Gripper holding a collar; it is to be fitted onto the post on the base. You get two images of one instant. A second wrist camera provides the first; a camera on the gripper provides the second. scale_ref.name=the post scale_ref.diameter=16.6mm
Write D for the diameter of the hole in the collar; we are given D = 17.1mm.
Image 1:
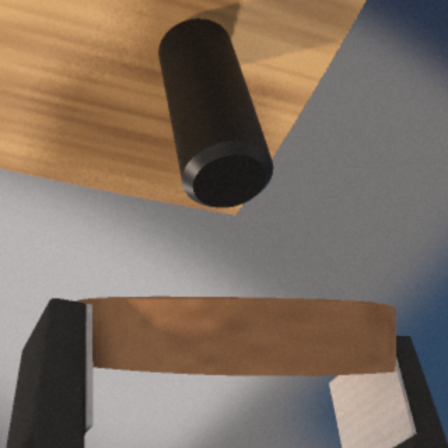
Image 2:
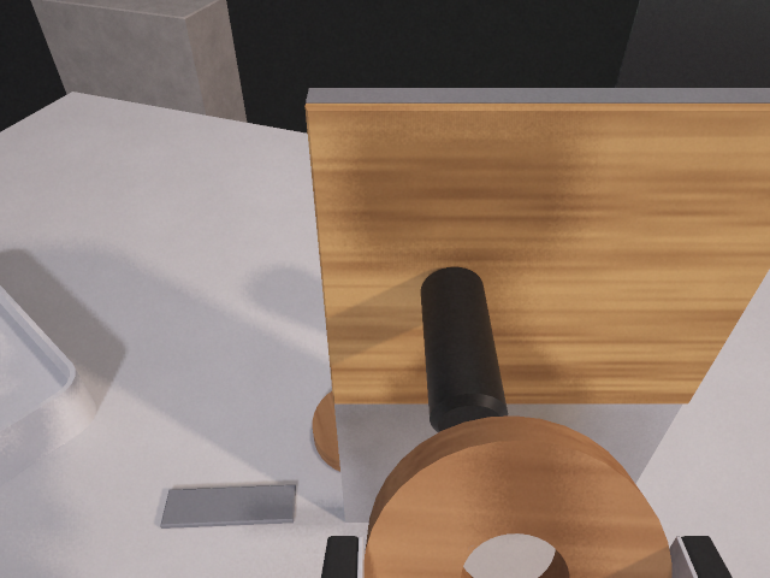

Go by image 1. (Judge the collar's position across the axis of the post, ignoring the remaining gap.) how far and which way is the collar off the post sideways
3.9 mm left
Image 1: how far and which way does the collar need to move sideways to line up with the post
3.9 mm right
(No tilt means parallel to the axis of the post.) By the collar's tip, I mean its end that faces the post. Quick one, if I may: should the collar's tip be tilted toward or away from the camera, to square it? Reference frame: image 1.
Away
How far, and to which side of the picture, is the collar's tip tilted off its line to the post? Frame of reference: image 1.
14° to the right
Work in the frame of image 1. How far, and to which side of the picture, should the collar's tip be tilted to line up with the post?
14° to the left
